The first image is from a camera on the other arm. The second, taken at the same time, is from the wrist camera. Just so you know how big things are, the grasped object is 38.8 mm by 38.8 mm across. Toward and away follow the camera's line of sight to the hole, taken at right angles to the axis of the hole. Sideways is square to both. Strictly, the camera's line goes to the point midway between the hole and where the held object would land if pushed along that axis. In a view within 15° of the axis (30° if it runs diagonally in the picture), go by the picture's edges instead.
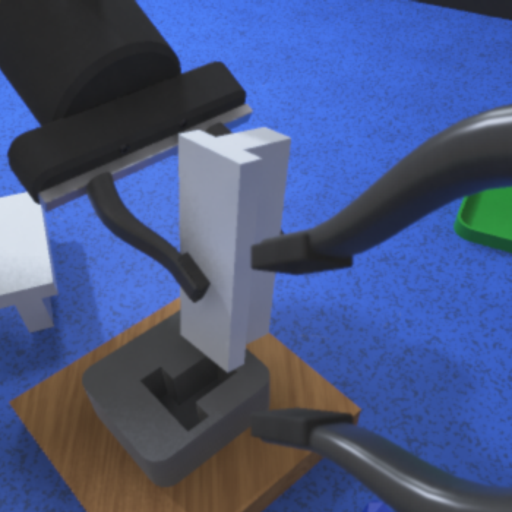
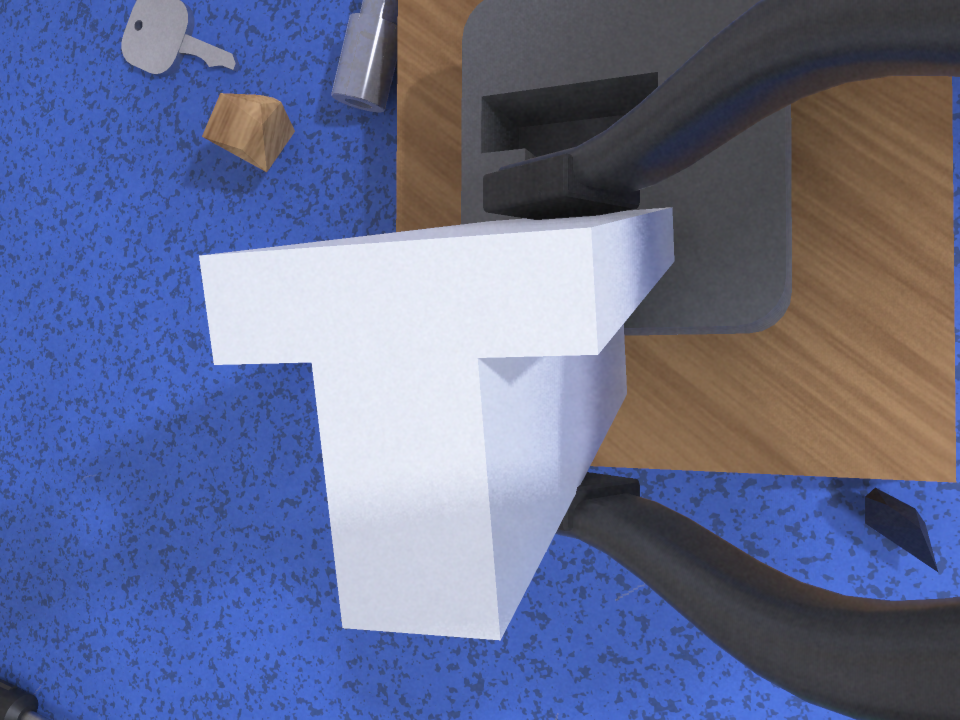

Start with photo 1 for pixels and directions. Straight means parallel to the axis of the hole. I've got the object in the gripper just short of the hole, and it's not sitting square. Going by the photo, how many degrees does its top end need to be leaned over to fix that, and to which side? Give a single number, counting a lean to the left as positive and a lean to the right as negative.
7°
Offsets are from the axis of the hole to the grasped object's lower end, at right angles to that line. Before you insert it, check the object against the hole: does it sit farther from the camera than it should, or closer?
Farther
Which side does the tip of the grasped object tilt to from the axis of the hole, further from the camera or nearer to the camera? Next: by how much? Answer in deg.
Nearer, 12 degrees
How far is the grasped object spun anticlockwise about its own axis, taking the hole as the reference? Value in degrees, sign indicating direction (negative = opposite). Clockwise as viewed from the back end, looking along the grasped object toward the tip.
1
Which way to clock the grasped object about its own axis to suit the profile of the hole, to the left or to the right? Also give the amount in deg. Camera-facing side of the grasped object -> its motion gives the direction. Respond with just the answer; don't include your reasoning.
Left, 1 degree
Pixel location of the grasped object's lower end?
x=231, y=338
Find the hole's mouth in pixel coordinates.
x=195, y=382
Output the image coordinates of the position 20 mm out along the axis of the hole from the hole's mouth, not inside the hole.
x=191, y=359
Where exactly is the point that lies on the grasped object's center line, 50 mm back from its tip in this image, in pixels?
x=236, y=256
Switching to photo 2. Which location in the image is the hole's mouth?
x=565, y=175
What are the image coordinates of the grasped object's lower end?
x=583, y=306
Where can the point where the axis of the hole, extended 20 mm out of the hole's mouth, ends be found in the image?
x=536, y=153
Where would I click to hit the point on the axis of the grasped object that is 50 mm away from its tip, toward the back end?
x=530, y=346
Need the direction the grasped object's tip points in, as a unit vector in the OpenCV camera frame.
[0.28, -0.19, 0.94]
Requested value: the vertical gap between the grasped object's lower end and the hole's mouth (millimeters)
5.8 mm
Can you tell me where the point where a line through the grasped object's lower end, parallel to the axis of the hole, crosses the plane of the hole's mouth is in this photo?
x=590, y=308
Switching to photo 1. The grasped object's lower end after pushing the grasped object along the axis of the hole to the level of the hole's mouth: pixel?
x=232, y=345
